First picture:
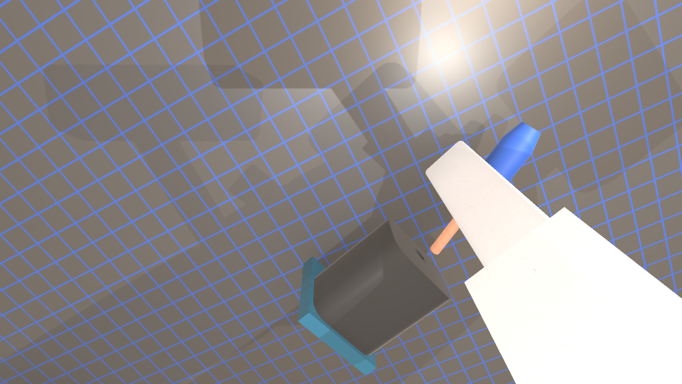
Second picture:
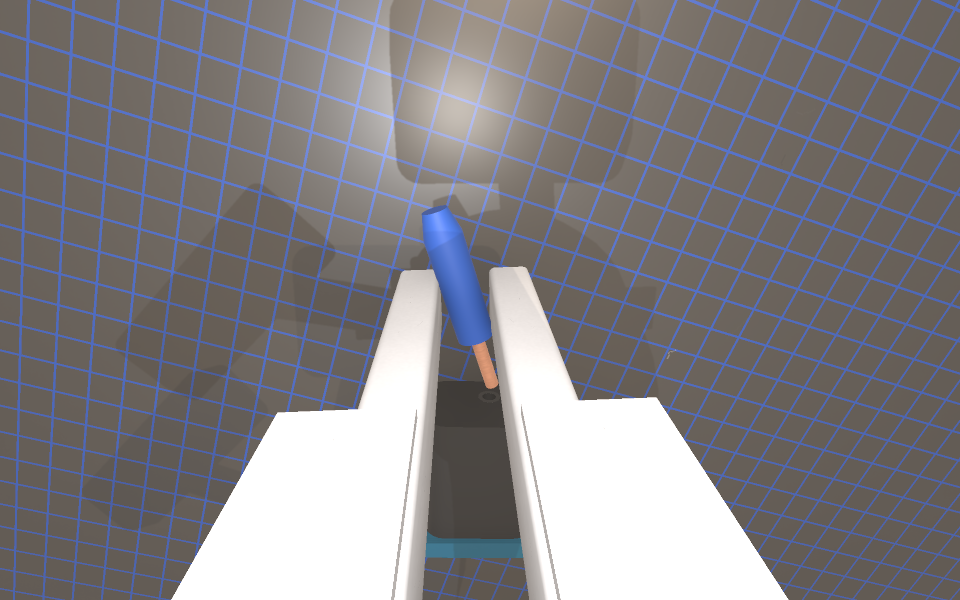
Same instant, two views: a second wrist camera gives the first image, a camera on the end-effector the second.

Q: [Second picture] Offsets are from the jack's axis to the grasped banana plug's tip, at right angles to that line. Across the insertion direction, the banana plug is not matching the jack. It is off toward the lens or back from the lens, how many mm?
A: Toward the lens, 2 mm.
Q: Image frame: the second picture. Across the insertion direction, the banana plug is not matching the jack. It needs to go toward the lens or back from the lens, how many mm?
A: Back from the lens, 2 mm.
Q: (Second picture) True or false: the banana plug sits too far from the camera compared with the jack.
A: False
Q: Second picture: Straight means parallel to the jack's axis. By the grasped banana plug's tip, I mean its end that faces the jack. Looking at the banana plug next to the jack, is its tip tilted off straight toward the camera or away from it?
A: Its tip is tilted off away from the camera.
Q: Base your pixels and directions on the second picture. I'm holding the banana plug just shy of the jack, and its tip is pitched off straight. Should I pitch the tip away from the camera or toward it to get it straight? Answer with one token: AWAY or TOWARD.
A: TOWARD
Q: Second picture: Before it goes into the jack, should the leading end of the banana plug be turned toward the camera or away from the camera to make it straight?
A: toward
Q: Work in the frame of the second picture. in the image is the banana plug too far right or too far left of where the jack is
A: too far right
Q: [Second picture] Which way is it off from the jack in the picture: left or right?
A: Right
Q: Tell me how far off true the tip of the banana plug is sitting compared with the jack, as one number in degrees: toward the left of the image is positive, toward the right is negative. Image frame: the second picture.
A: -18°
